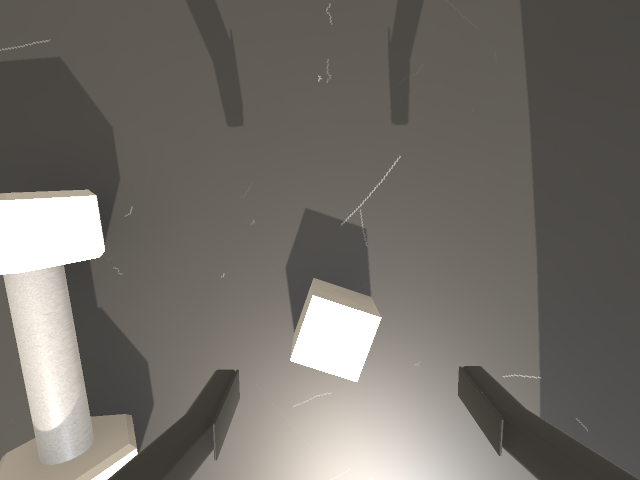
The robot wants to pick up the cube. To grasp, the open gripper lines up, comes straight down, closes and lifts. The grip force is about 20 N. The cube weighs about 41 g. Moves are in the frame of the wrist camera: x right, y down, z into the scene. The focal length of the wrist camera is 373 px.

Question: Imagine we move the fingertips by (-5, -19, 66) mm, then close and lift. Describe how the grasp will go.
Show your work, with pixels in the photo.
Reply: Open fingertips: (256, 298) and (401, 296)
Their height above the table: 22 mm
Way in: clear.
The fingers overlap it by 14 mm from their tips.
They meet a corner or a slope.
That's too steep for friction to hold.
Answer: It slips out as the fingers close.
